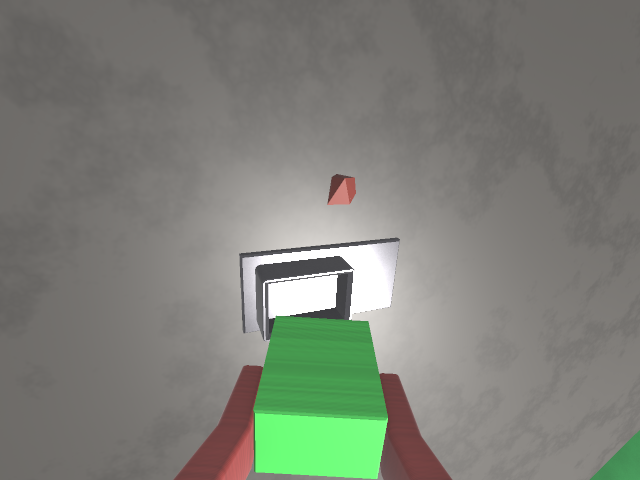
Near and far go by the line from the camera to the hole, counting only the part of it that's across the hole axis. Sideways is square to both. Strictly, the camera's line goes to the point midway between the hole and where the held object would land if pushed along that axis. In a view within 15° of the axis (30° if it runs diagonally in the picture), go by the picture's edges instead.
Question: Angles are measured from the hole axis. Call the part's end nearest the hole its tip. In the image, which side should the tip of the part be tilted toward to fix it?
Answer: Left

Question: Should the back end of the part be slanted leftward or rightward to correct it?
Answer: It should be slanted rightward.

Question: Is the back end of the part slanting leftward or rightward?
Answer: It slants leftward.

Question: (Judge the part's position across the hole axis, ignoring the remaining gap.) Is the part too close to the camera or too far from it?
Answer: Too far

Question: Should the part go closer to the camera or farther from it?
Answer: Closer

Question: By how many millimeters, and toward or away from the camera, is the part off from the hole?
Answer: 3 mm away from the camera.

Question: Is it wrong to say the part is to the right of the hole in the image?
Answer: Yes

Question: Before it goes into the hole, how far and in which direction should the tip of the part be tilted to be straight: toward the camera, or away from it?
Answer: 10.3° toward the camera
